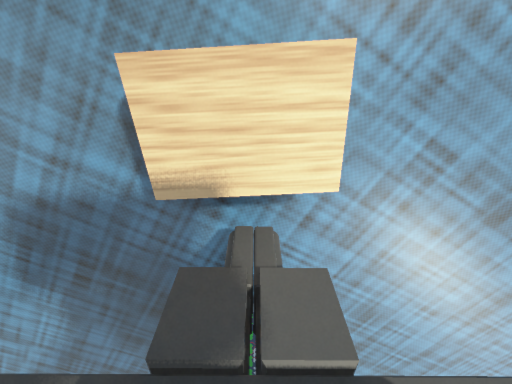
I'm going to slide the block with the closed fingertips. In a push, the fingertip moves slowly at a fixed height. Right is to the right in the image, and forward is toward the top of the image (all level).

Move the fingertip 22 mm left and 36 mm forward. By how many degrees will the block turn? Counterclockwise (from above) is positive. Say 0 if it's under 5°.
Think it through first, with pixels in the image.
The push goes from (253, 249) to (182, 161).
In the image, it goes mostly up.
The center of mass is at (242, 122).
The push's line passes left of the center of mass.
Pushing up, left of the center of mass, turns it clockwise.
Answer: -30
